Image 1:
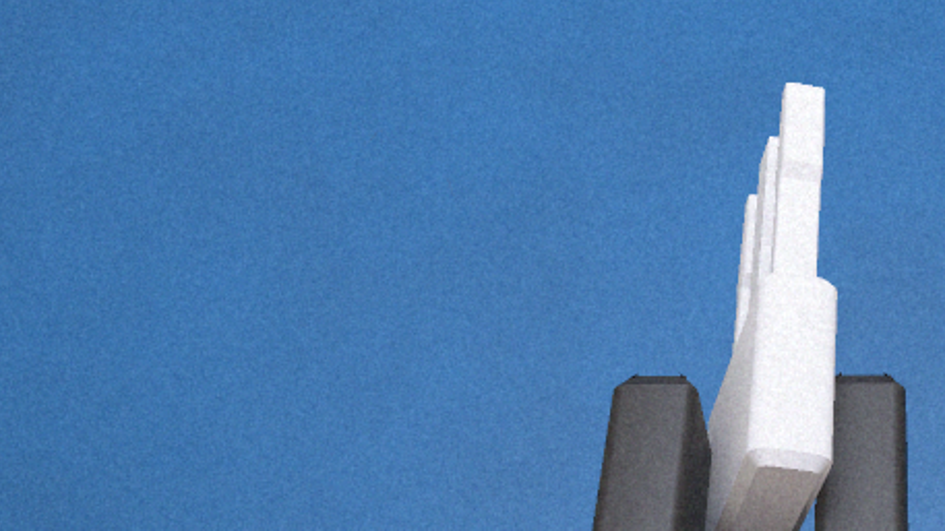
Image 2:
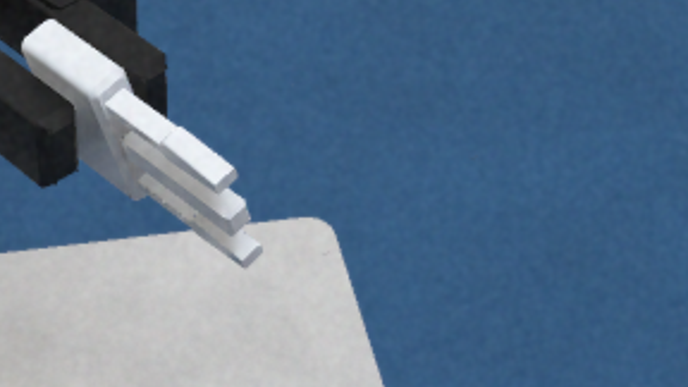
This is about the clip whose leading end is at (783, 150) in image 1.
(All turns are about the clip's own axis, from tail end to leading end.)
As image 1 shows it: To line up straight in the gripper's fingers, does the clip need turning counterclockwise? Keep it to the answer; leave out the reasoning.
yes
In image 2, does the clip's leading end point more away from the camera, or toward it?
toward
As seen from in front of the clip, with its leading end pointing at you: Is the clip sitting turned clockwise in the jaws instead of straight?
no
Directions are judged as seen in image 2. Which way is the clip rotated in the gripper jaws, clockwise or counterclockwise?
counterclockwise
